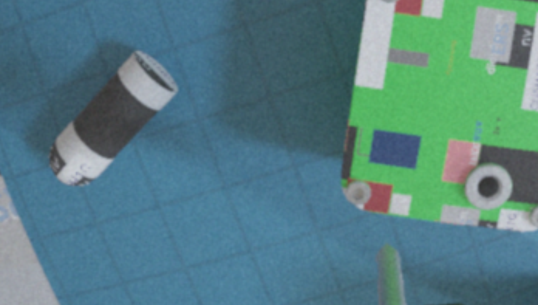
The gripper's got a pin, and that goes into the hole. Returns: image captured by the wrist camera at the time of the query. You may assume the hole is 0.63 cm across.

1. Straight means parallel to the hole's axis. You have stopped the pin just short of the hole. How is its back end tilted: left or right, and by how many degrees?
Right, 2°
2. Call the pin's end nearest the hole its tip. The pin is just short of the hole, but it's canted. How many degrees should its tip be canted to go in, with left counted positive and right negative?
-2°
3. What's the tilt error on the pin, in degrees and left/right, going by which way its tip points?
2° left
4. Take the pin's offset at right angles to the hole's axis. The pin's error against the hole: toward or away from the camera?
Away
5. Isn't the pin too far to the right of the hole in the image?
No
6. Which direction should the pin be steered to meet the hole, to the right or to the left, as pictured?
It should be steered to the right.
